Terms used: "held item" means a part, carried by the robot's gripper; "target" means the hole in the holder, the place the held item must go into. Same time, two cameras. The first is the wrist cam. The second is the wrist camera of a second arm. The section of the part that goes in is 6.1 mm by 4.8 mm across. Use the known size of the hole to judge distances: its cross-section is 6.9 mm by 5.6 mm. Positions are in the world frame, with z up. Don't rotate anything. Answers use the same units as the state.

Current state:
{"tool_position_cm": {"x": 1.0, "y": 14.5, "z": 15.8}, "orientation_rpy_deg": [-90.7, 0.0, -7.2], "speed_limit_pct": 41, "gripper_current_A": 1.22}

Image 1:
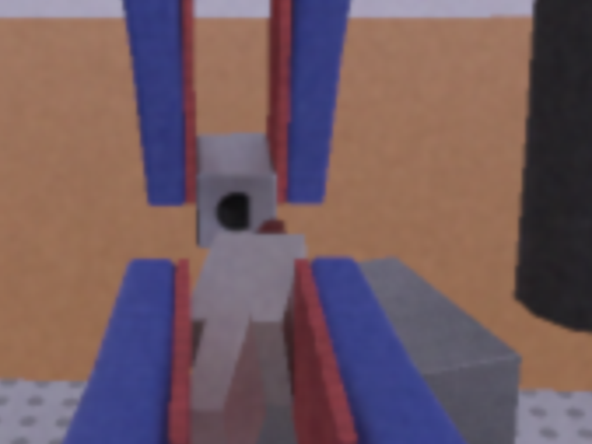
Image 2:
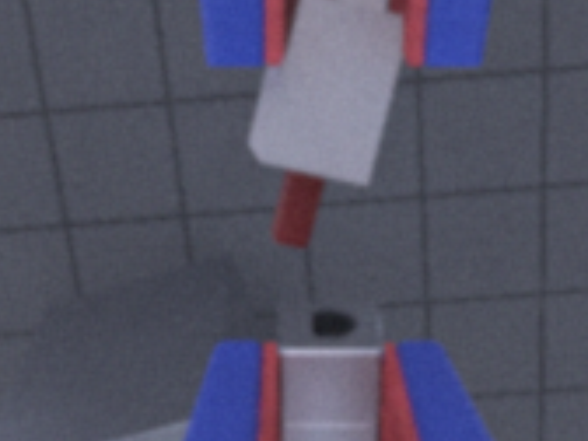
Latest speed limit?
41%
